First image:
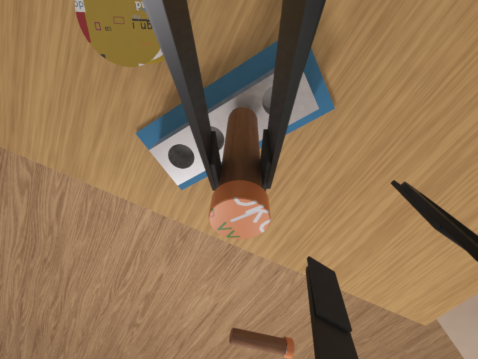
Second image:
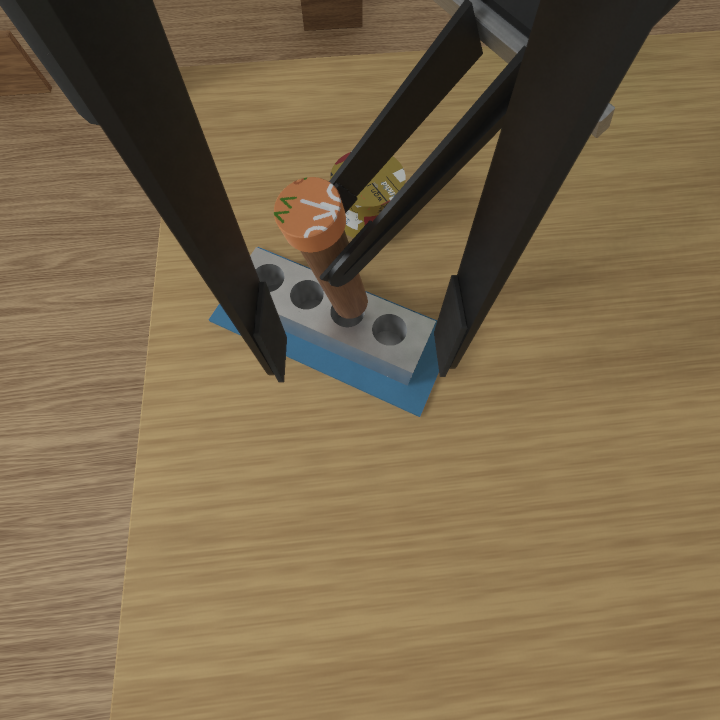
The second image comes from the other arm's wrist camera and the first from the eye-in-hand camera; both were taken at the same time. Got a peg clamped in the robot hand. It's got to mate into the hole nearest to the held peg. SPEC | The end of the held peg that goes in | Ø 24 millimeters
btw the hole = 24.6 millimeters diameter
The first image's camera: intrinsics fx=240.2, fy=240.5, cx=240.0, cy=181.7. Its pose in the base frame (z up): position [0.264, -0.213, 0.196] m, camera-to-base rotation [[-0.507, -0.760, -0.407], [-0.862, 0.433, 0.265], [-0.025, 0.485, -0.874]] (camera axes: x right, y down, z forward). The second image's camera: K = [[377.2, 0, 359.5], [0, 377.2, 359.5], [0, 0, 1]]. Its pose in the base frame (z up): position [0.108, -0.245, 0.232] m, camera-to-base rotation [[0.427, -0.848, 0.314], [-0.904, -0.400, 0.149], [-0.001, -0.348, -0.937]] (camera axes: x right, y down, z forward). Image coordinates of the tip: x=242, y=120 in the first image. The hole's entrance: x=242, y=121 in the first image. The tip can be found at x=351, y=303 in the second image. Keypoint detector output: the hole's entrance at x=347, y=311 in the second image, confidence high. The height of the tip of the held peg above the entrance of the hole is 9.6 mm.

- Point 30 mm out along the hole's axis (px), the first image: x=241, y=131
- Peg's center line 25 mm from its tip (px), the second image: x=344, y=288
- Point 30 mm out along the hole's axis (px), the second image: x=346, y=289
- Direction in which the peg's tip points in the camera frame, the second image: [0.15, 0.24, 0.96]
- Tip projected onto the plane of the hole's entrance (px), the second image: x=351, y=309
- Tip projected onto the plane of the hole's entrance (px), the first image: x=242, y=117
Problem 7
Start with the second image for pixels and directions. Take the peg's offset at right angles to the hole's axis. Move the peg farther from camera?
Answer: No
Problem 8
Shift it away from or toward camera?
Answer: Toward
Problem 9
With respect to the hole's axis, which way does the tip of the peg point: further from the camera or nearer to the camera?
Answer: Further
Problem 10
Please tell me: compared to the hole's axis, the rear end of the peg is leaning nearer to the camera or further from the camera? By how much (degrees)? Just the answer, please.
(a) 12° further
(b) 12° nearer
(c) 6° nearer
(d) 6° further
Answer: c
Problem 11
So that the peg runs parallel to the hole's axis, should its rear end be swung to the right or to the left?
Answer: Right
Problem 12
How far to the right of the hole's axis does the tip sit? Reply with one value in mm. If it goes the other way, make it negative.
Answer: +2.9
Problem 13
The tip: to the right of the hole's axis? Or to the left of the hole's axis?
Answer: Right
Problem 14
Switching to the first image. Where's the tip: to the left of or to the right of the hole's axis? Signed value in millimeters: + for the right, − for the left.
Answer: +0.3
